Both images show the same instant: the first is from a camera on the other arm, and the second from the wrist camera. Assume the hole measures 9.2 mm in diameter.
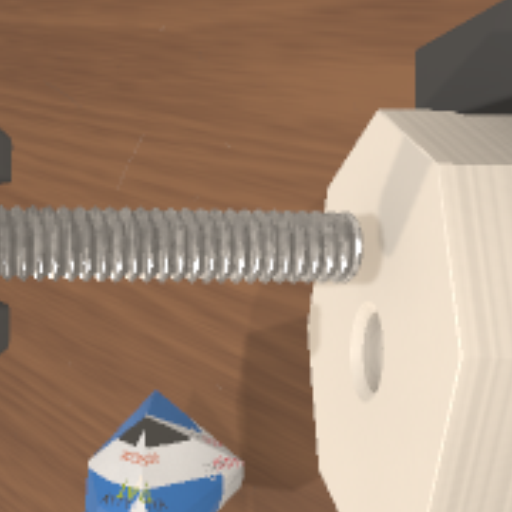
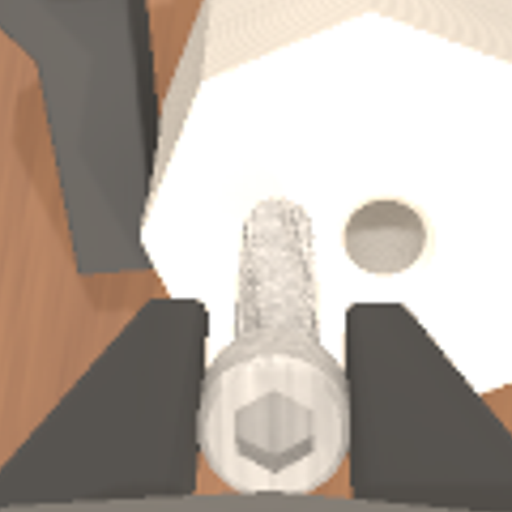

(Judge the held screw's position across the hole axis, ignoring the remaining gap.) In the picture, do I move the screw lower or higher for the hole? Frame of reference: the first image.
Move it lower in the picture.

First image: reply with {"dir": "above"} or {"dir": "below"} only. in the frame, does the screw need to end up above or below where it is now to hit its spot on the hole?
{"dir": "below"}

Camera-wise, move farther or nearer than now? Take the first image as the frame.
Farther

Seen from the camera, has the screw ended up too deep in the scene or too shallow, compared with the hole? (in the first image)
Too shallow

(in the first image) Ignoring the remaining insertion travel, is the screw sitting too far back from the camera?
No.

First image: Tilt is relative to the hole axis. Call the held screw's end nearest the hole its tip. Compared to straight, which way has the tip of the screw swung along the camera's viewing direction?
Away from the camera
